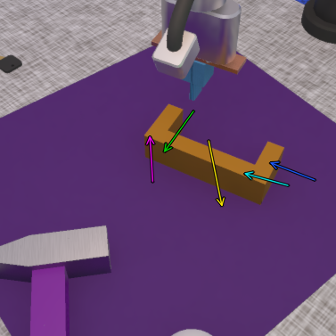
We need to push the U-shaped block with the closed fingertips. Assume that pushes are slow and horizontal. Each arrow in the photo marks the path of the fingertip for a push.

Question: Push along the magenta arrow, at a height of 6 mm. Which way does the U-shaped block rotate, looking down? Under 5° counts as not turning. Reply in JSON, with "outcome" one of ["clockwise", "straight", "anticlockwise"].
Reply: {"outcome": "clockwise"}
